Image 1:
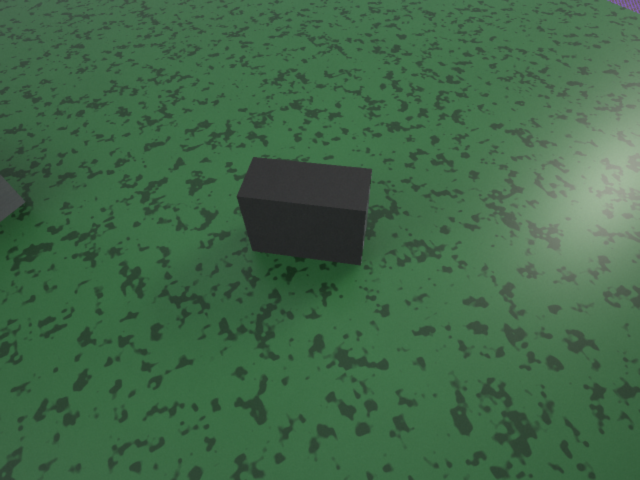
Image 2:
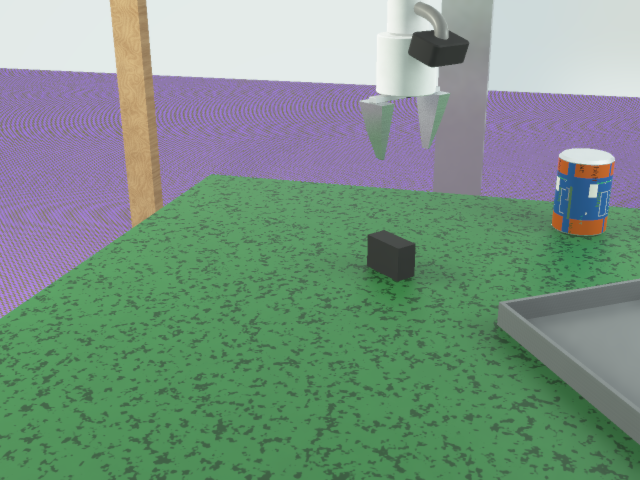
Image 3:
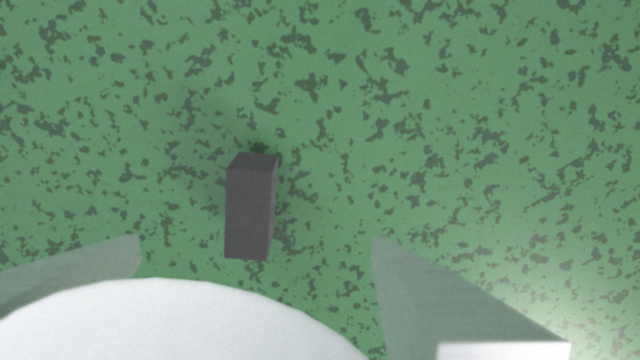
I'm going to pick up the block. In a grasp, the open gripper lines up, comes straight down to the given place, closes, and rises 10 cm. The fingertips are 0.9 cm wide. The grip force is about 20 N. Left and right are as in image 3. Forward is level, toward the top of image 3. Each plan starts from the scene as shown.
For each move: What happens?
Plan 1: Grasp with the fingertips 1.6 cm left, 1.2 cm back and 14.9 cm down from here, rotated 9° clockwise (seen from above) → It's held firmly, and lifts cleanly.
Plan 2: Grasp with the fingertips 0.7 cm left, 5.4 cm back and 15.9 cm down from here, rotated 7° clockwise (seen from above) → It's held firmly, and lifts cleanly.
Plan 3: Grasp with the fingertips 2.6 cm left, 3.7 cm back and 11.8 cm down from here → The fingers miss it, and close on air.
